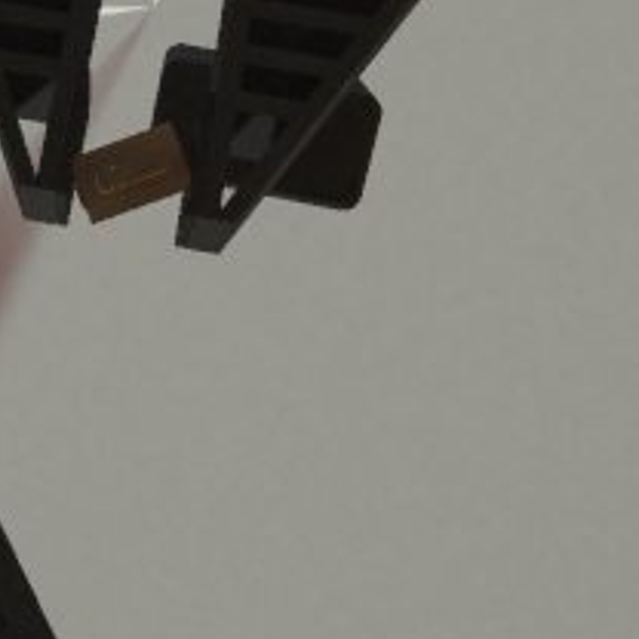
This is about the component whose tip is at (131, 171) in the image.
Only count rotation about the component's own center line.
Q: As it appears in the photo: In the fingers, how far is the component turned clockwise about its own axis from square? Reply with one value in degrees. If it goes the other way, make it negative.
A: -30
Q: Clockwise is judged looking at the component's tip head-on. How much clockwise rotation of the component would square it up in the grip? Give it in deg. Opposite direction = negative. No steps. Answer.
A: 30
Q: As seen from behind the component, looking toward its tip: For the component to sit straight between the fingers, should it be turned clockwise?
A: No
